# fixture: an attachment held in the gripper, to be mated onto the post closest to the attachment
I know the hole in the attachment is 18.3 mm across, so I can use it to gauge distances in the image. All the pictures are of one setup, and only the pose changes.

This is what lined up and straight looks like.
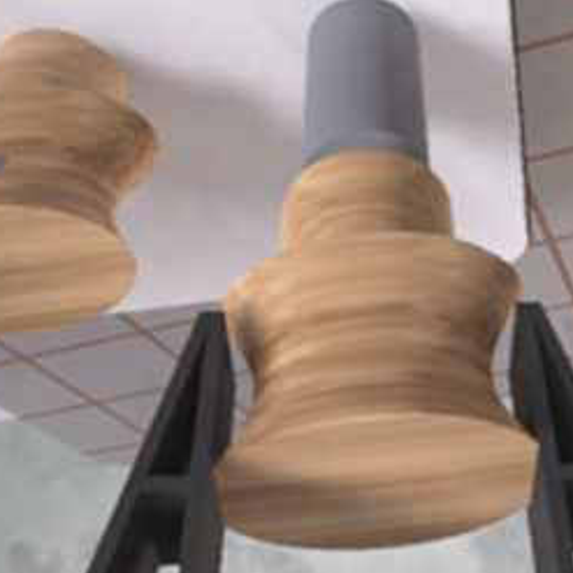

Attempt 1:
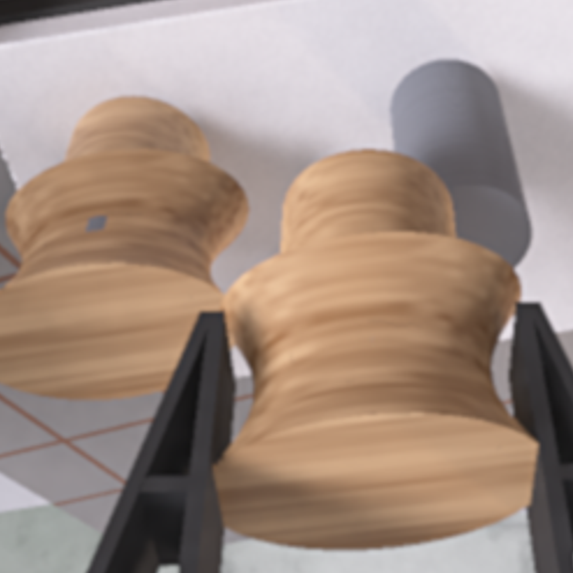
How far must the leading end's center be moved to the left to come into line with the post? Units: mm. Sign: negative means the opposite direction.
-12.3
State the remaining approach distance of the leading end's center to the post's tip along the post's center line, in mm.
1.0 mm

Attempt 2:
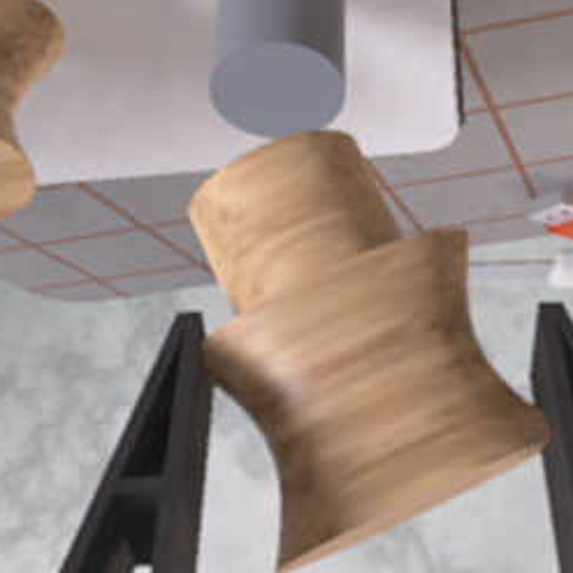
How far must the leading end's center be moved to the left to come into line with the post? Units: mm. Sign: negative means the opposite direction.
0.0
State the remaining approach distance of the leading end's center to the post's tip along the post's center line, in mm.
13.8 mm

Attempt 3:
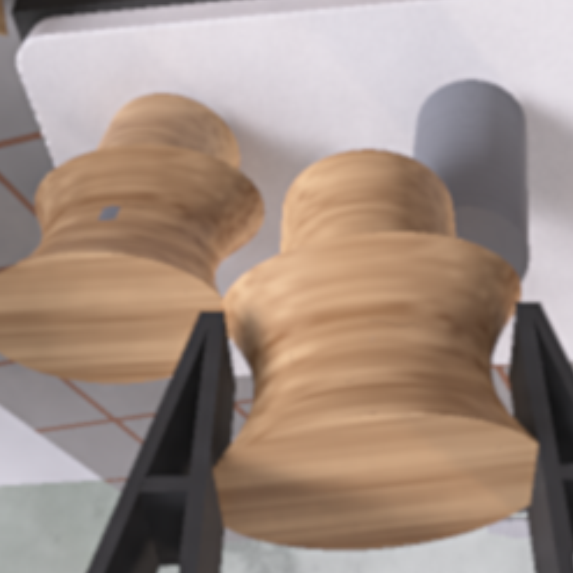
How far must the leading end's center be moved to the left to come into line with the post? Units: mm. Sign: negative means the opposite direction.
-12.9
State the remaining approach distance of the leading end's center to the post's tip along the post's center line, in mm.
1.7 mm

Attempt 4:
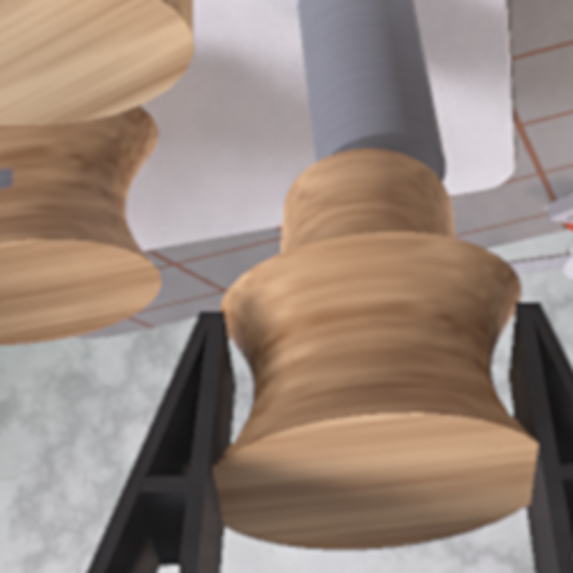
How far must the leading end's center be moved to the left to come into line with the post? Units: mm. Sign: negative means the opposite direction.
-2.6
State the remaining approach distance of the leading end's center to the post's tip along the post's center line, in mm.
6.5 mm

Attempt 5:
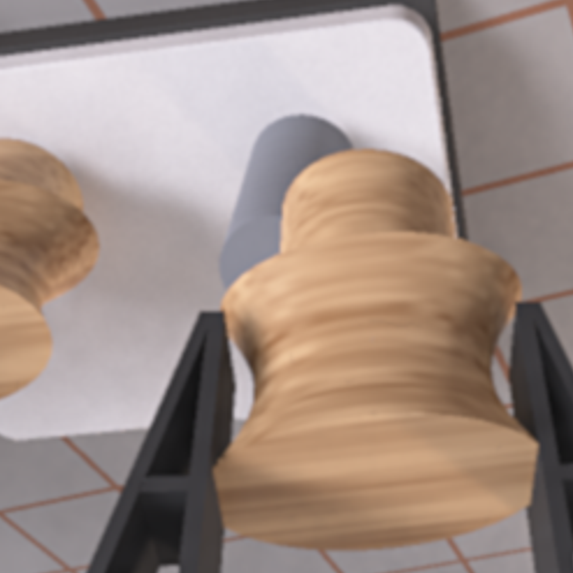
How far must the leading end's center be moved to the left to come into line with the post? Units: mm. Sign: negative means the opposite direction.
9.9
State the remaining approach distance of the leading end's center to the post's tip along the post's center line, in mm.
4.1 mm

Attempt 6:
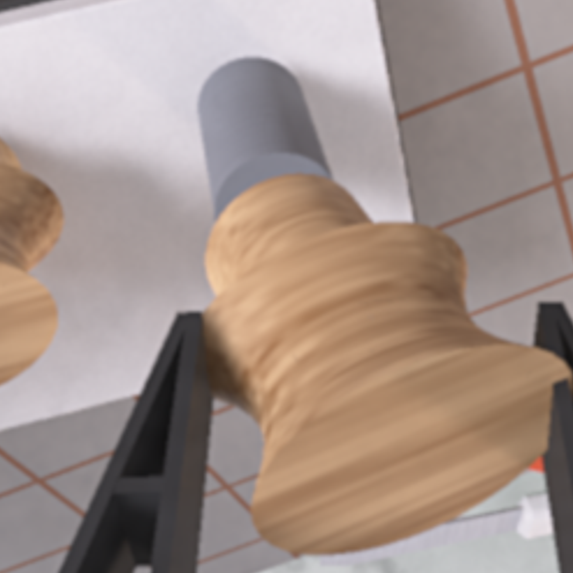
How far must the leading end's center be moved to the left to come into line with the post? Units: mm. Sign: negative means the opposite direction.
0.0
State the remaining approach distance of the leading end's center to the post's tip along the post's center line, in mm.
9.9 mm

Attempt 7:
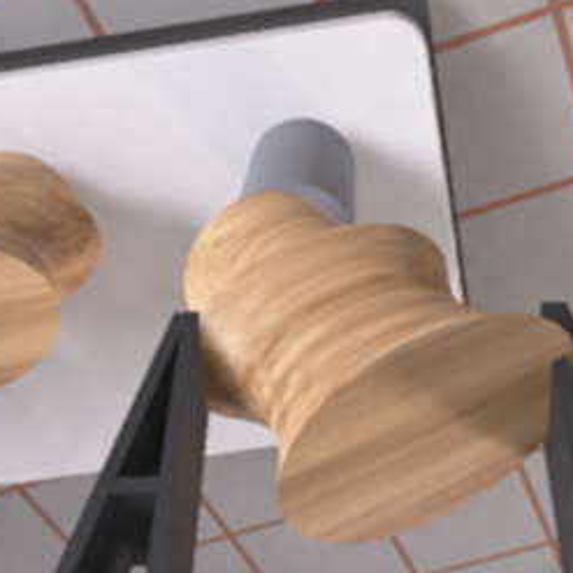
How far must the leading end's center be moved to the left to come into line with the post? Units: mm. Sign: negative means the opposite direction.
-3.2
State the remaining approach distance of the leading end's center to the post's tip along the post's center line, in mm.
8.4 mm
